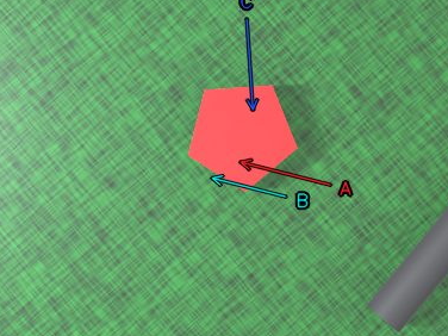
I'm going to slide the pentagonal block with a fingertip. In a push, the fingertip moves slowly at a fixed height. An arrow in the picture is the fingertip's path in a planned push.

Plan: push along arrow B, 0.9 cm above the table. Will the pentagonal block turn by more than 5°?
Yes
